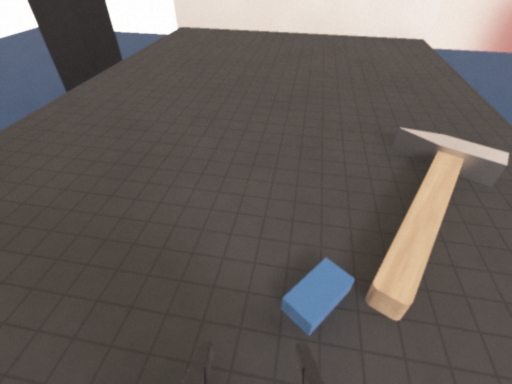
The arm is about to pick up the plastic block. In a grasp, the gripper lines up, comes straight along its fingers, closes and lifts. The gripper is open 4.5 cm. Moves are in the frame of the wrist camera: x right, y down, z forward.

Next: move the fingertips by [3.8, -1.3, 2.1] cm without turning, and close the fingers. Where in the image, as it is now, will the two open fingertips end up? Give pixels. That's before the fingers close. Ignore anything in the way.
[278, 310] and [351, 311]

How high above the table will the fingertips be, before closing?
1.5 cm

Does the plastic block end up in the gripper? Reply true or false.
false

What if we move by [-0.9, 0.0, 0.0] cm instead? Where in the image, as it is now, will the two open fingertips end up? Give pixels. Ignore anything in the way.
[195, 350] and [278, 351]

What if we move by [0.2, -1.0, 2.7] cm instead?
[221, 311] and [292, 311]

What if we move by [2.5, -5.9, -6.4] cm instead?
[259, 276] and [400, 277]

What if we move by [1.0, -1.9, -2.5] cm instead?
[226, 340] and [325, 341]

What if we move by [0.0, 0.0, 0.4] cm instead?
[213, 346] and [294, 347]
